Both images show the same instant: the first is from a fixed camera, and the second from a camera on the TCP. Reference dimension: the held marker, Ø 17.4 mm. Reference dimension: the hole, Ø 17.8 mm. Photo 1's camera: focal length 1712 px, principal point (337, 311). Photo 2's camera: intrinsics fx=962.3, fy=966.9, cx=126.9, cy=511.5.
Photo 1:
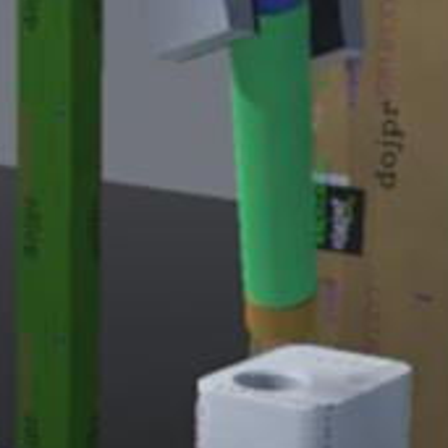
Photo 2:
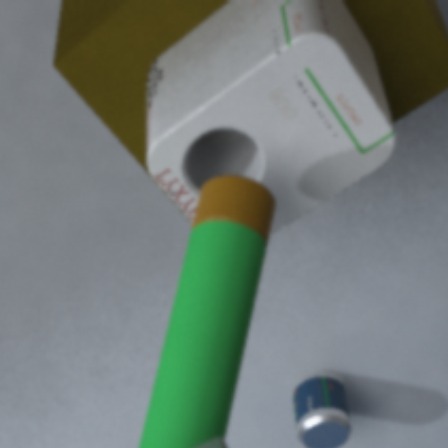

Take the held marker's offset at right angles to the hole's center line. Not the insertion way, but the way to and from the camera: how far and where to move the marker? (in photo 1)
2.3 mm closer to the camera

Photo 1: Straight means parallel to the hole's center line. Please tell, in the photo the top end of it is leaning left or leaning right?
left

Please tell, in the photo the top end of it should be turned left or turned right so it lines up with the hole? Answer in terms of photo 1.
right

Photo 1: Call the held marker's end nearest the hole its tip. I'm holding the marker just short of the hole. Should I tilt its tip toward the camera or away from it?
Toward the camera.

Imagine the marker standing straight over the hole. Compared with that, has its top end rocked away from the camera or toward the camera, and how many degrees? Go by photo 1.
Toward the camera, 27 degrees.

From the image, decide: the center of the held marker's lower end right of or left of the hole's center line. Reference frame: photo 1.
right

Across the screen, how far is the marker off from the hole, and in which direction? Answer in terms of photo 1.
2.1 mm to the right
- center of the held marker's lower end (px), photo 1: (282, 322)
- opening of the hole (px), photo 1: (271, 380)
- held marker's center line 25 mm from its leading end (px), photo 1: (278, 241)
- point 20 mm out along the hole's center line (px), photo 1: (274, 301)
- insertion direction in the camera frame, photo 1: [-0.04, 0.97, 0.23]
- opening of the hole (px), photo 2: (223, 166)
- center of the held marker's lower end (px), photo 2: (238, 195)
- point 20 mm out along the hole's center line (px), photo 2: (227, 216)
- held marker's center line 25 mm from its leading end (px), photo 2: (216, 295)
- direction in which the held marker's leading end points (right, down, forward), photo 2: [0.23, -0.94, 0.24]
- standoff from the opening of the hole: 14.2 mm
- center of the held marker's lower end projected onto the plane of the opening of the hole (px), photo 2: (235, 160)
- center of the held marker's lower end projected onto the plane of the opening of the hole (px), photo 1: (280, 378)

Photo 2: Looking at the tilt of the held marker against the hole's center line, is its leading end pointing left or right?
right

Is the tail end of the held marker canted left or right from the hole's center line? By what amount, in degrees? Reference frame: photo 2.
16° left
